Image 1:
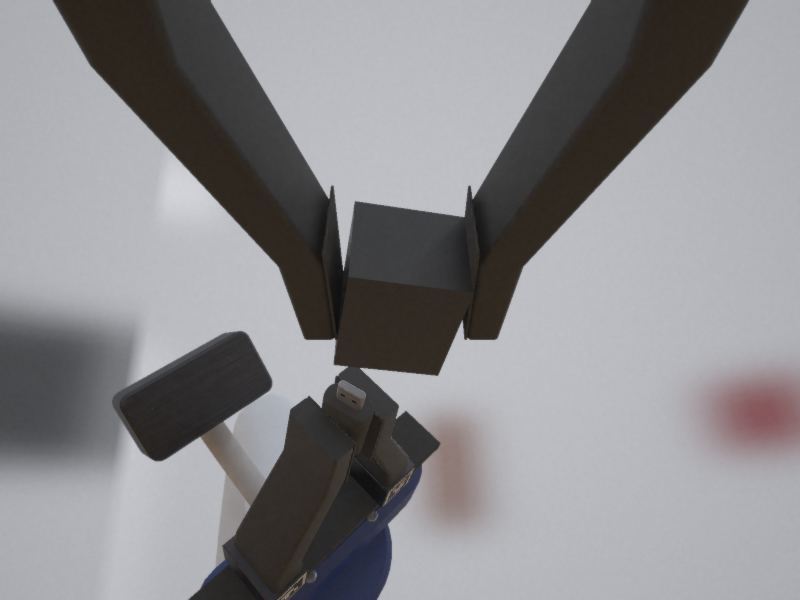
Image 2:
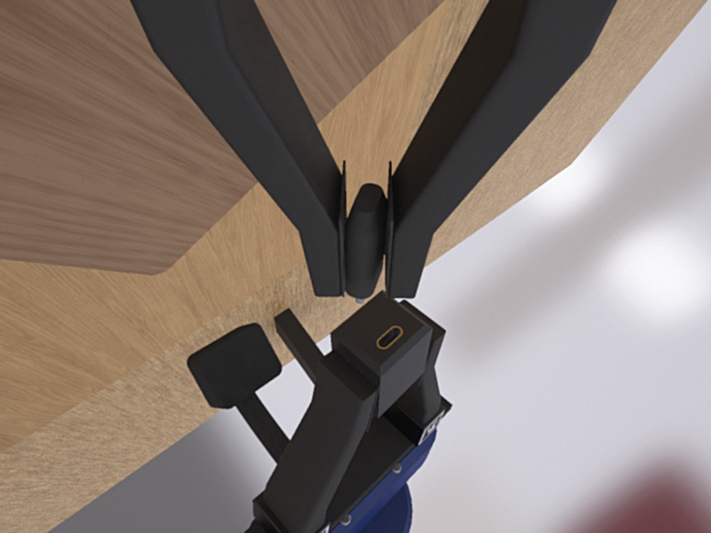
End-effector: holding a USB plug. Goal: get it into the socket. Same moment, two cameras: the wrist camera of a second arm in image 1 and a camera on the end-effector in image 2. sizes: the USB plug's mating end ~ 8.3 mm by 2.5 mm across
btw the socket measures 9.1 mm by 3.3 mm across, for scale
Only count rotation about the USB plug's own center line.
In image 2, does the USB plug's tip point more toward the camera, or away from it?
Away

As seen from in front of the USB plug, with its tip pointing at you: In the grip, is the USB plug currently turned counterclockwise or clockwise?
Counterclockwise

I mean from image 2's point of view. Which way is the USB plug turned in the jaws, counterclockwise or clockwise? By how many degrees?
Clockwise, 17°
